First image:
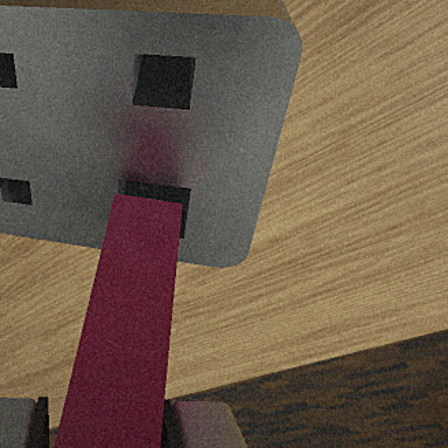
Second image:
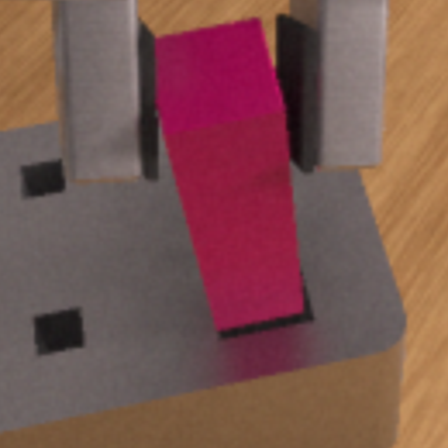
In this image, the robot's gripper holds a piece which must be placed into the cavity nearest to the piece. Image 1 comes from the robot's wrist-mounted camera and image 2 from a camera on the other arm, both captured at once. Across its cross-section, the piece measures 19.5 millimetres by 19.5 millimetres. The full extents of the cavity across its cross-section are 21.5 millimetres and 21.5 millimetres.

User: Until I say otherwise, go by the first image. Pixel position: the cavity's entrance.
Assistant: [152, 209]
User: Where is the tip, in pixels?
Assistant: [147, 217]
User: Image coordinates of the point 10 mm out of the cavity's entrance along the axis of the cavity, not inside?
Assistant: [149, 234]
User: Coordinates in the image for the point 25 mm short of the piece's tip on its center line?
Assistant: [134, 295]
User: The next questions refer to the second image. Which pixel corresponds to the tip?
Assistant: [251, 283]
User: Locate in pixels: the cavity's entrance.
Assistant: [258, 291]
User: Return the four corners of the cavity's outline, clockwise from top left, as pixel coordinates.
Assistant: [203, 262], [294, 244], [315, 320], [219, 340]
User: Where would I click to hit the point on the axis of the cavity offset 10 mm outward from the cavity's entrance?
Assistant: [255, 265]
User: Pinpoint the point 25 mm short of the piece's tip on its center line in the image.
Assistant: [241, 228]
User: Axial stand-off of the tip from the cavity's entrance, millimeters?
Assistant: 3.7 mm
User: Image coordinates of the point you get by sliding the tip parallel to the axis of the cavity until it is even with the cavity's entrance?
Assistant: [252, 292]
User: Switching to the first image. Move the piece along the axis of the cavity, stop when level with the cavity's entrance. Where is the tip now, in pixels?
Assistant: [148, 209]
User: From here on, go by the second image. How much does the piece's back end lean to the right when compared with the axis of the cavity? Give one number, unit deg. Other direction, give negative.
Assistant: -1
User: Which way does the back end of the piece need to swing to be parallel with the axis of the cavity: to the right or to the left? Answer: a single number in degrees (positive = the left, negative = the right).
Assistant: -1
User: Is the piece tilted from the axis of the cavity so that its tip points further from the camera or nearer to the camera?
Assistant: Further
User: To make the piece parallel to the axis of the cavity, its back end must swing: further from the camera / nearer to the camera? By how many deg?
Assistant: 8° further
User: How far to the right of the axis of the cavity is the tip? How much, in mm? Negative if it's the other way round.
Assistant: -1.3
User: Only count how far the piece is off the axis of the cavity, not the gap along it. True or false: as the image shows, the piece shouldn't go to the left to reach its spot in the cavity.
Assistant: True
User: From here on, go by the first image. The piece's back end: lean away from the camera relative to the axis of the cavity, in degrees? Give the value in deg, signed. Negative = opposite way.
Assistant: +8
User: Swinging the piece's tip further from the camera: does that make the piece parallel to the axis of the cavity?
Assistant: Yes
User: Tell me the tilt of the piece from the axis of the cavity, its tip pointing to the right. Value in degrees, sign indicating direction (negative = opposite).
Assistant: +2
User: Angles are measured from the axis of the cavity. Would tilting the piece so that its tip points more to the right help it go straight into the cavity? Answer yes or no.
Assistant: no
